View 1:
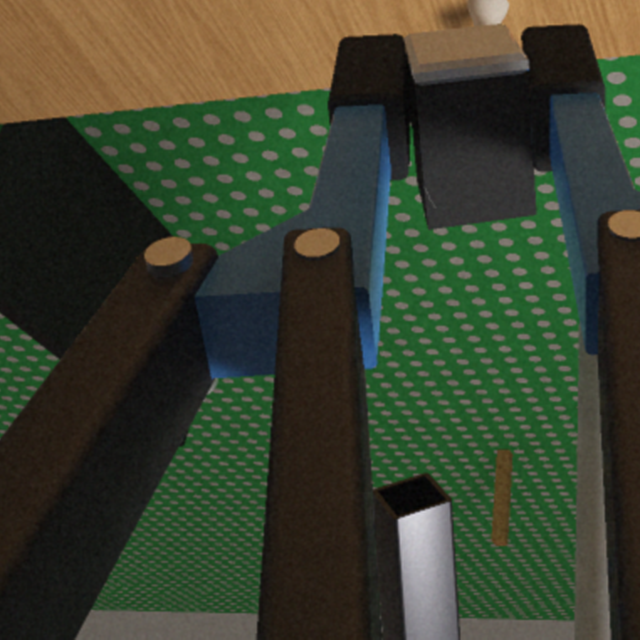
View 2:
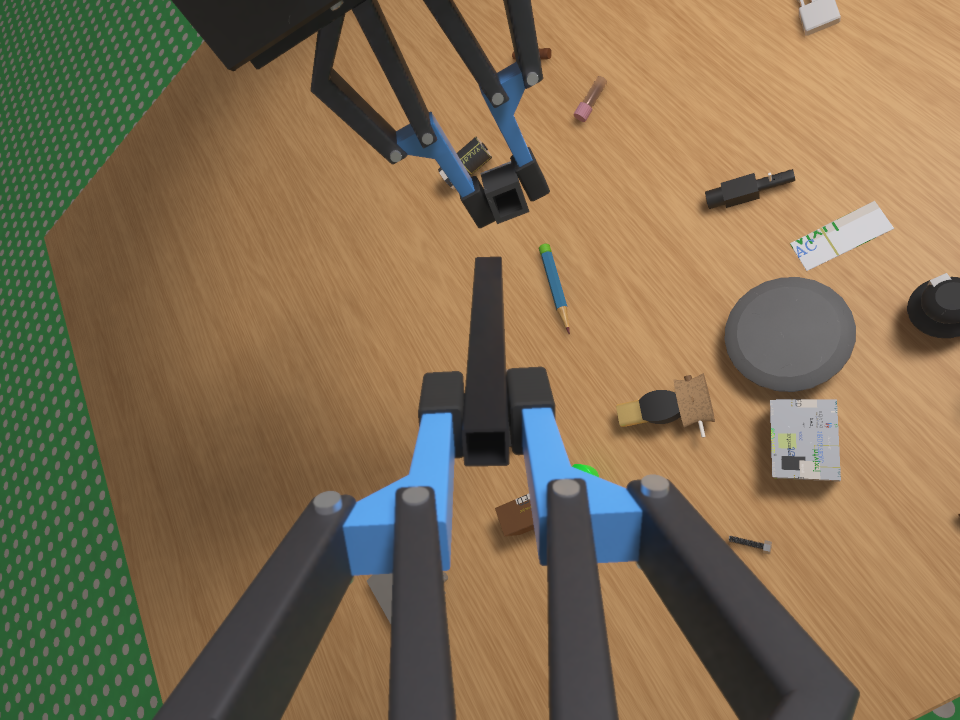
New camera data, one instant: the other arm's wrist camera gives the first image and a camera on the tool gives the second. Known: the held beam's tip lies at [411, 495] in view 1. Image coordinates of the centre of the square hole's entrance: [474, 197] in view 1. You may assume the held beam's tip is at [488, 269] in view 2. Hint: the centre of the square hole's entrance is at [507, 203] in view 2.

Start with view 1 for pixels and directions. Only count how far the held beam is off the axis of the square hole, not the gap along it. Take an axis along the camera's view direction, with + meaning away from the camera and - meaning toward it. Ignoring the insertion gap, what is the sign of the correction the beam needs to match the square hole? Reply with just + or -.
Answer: +
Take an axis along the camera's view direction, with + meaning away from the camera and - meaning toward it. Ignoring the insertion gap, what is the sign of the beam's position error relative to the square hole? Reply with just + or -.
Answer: -
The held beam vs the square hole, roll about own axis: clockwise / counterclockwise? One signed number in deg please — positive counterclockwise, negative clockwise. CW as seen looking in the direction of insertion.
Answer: -18
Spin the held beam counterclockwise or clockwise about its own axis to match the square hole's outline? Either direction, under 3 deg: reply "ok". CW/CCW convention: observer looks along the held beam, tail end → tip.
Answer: counterclockwise
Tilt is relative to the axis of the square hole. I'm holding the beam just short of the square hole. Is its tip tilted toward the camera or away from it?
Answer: Away from the camera.
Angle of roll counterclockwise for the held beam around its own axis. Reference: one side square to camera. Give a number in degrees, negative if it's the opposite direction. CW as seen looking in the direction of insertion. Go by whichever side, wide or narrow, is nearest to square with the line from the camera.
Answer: -21
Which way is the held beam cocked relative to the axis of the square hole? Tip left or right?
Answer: right
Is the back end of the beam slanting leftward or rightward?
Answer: It slants leftward.
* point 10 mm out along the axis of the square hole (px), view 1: [478, 258]
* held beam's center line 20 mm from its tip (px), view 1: [419, 612]
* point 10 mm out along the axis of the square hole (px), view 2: [510, 213]
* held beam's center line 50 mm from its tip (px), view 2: [487, 327]
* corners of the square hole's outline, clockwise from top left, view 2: [492, 197], [515, 187], [522, 209], [500, 217]
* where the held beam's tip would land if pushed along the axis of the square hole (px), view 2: [477, 211]
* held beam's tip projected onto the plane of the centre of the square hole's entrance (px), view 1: [381, 215]
